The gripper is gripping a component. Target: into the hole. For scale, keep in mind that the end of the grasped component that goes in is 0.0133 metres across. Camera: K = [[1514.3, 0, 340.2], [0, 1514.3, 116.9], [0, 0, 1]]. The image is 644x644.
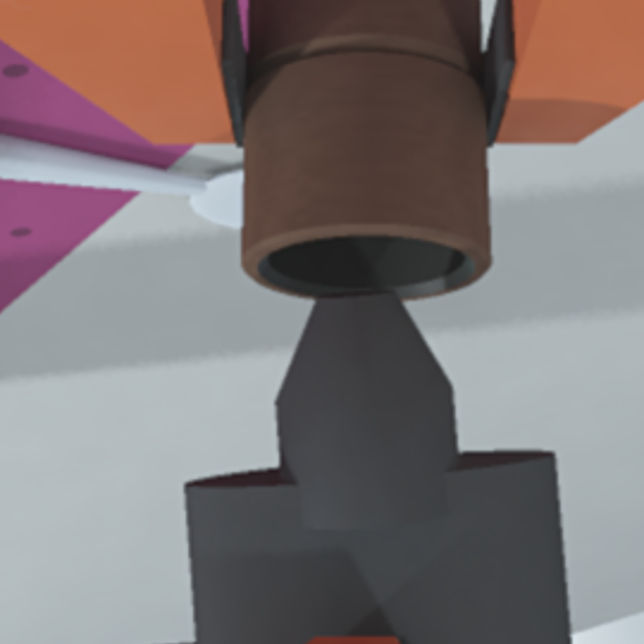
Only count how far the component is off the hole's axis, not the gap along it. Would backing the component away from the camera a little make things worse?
No
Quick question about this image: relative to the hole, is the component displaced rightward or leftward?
It's displaced leftward.
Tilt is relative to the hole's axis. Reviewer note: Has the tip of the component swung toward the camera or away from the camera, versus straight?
The tip has swung 20° toward the camera.
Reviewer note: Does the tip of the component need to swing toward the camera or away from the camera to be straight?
The tip needs to swing 20° away from the camera.
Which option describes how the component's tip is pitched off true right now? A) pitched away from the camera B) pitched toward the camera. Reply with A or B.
B
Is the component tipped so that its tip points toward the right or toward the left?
Its tip points toward the left.
